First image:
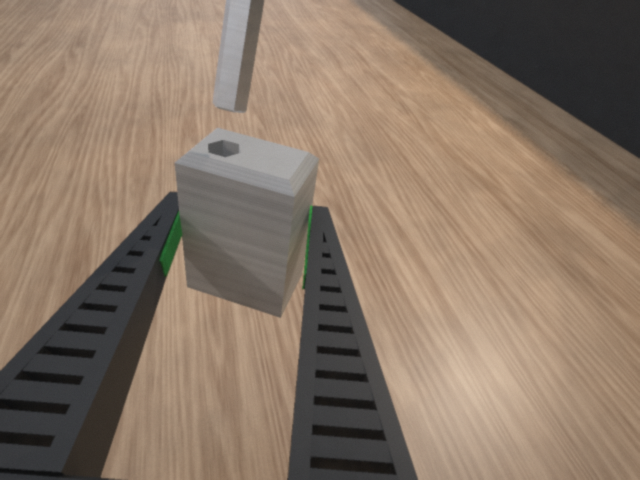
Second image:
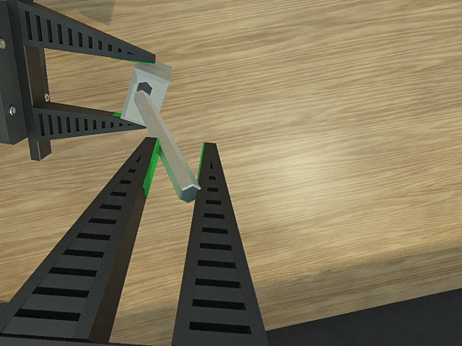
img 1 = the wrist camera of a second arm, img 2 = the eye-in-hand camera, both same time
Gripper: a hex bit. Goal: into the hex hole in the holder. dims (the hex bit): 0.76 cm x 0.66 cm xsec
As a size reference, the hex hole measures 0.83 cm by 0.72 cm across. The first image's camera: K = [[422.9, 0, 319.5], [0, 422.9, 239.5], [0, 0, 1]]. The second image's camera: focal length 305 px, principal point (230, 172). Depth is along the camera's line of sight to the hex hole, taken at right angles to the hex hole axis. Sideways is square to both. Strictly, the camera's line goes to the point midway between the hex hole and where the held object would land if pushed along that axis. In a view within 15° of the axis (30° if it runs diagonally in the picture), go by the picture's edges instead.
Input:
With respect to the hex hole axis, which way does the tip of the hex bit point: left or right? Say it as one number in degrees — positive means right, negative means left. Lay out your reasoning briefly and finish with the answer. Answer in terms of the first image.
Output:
Tip at (229, 109)
10 mm back along its center line: (236, 60)
If it were straight, that would be at (228, 61)
The difference has a component of 7.7 px right
At about 5.0 px/mm, that's 7.7 / 5.0 = 1.5 mm
Its tail end leans asin(1.5 / 10) = 9° that way, so its tip points left
So: -9

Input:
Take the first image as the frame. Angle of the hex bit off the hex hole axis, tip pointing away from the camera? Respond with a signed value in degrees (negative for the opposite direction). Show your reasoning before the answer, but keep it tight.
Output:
If it were straight, the hex bit would be seen about 66° from end-on
It's seen about 82° from end-on
Its tail end leans 82 - 66 = 16° away from the camera, so its tip points towards the camera
So: -16

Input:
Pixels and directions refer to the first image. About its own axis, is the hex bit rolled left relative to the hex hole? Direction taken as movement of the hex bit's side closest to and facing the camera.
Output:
No

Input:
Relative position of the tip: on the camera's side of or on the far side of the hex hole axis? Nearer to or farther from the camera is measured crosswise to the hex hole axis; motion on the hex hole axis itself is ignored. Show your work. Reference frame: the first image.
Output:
The first image: tip at (229, 109), hex hole at (224, 148)
The second image: tip at (140, 96), hex hole at (144, 89)
Let g be the gap along the axis, d the offset away from the first image's camera, and s the offset to the right in the first image
s ≈ 1.2 mm
In the first image it looks 8.3 mm out along the axis: 0.88 g + 0.48 d = 8.3
In the second image it looks 0.1 mm across the axis (right is positive): 0.83 d + 0.56 s = 0.1
Solving: g = 9.8 mm, d = -0.7 mm
So: Camera's side

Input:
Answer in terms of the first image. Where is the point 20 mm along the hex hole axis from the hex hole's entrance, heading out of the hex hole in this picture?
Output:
(222, 59)

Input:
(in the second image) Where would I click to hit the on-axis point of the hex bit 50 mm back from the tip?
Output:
(166, 147)

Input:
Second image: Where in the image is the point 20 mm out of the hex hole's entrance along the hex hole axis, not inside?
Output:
(139, 100)

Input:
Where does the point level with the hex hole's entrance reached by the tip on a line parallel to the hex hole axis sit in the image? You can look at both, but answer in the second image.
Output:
(143, 91)

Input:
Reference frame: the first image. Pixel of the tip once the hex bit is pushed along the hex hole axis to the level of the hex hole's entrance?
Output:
(229, 150)
